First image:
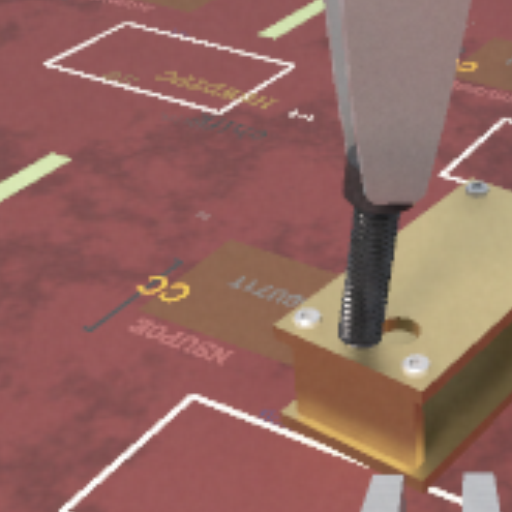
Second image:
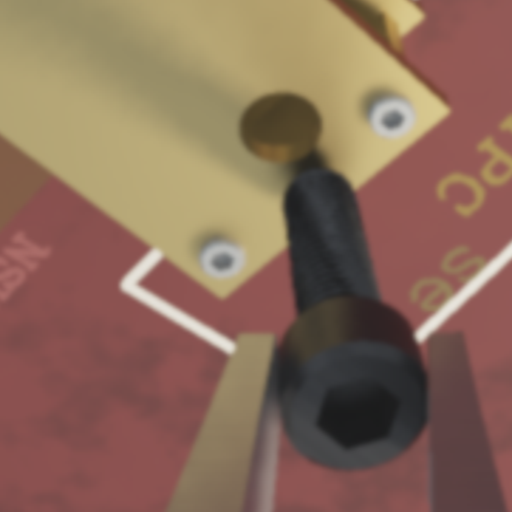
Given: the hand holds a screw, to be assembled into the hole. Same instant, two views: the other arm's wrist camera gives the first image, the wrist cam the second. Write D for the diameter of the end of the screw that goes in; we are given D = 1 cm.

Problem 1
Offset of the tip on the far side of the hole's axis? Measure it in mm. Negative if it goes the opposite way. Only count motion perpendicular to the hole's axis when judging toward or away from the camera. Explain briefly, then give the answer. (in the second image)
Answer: The second image: tip at (319, 200), hole at (280, 127)
The first image: tip at (359, 336), hole at (397, 331)
Let g be the gap along the axis, d the offset away from the second image's camera, and s the offset to the right in the second image
s ≈ 4.0 mm
In the second image it looks 9.8 mm out along the axis: 0.54 g + 0.84 d - 0.02 s = 9.8
In the first image it looks -0.9 mm out along the axis: 0.8 g - 0.14 d - 0.58 s = -0.9
Solving: g = 3.4 mm, d = 9.5 mm
So: 9.5

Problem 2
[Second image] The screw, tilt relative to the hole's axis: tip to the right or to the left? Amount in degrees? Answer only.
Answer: Left, 2°

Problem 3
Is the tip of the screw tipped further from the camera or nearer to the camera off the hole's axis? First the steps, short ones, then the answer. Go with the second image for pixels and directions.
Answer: If it were straight, the screw would be seen about 36° from end-on
It's seen about 28° from end-on
Its back end leans 36 - 28 = 8° nearer to the camera, so its tip points further from the camera
So: Further

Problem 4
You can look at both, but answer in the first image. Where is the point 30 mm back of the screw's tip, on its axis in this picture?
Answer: (375, 221)

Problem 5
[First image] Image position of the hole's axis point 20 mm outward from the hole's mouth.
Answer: (395, 257)

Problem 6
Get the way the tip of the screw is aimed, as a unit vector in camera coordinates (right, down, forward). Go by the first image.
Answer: [-0.16, 0.86, 0.48]

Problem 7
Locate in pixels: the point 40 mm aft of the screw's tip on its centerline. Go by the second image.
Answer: (351, 377)

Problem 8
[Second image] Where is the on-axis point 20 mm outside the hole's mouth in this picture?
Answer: (288, 220)

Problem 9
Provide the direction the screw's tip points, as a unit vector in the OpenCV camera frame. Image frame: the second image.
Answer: [-0.15, -0.33, 0.93]

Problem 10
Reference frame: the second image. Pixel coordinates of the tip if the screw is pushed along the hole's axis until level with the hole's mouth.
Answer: (317, 185)

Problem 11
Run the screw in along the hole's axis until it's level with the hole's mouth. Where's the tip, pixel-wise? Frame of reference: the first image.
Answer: (360, 349)

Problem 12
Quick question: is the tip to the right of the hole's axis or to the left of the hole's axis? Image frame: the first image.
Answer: Left
